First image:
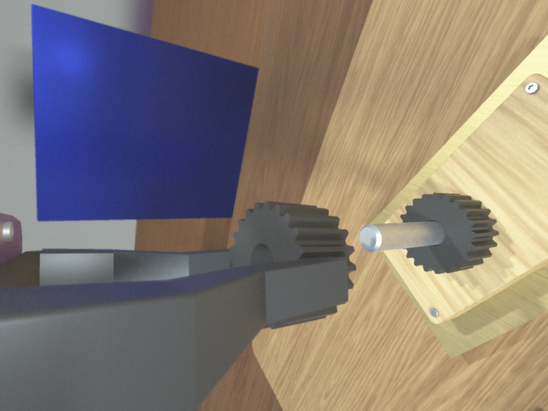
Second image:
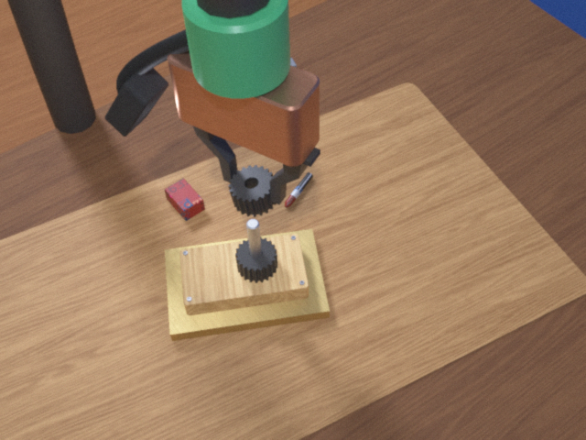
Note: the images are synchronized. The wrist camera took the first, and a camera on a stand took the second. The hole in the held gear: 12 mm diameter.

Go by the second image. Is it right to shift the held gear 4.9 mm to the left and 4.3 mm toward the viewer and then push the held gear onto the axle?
No. Swing the held gear's back end 6° to the right, pivoting on its leading end. Then make that move, and slide it straight on.
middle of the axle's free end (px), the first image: (367, 238)
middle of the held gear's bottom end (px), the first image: (310, 260)
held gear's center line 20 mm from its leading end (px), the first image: (264, 263)
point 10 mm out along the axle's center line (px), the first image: (349, 239)
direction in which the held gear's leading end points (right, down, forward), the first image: [0.79, 0.07, 0.61]
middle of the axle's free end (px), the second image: (252, 223)
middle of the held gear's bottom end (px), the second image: (255, 198)
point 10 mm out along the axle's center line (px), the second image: (251, 216)
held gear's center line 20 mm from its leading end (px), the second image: (251, 183)
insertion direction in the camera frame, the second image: [0.02, 0.60, 0.80]
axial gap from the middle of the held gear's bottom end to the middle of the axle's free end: 28.2 mm
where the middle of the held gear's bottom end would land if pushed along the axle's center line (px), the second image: (257, 218)
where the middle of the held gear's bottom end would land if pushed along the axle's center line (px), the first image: (365, 254)
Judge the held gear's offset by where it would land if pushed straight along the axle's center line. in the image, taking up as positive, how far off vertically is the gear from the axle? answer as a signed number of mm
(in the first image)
-6.1 mm
